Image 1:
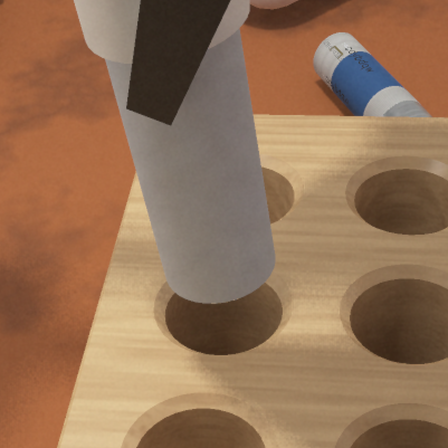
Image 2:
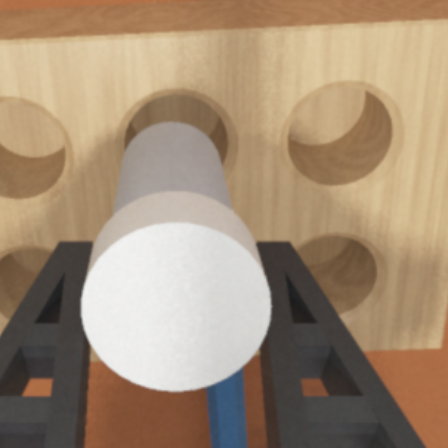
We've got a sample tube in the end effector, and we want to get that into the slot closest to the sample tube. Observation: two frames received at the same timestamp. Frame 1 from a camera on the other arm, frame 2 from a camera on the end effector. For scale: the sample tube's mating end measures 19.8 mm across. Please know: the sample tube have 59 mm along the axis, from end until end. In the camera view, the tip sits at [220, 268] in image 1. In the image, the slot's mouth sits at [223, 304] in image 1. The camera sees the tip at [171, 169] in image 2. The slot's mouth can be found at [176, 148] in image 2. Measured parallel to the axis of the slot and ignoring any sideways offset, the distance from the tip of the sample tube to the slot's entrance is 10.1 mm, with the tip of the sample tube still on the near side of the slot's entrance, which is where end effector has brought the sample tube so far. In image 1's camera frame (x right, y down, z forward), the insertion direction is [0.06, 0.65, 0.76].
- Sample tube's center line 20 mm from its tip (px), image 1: [200, 176]
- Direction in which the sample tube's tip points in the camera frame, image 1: [0.16, 0.65, 0.74]
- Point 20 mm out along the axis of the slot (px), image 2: [178, 189]
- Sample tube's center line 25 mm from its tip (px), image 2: [172, 214]
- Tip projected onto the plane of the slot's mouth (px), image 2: [170, 150]
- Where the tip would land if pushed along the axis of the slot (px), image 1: [224, 309]
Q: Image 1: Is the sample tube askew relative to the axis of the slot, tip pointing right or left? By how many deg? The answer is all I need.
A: 6.0° right
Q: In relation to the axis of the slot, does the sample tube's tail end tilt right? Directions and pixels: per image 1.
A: No
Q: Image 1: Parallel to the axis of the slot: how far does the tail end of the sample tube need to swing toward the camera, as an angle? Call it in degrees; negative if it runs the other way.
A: 1.1
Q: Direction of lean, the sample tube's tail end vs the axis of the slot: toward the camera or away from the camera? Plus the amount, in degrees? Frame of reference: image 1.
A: 1.1° away
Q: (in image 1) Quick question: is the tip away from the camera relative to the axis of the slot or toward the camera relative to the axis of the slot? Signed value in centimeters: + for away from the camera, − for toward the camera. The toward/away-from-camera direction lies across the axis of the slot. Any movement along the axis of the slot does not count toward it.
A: -0.1
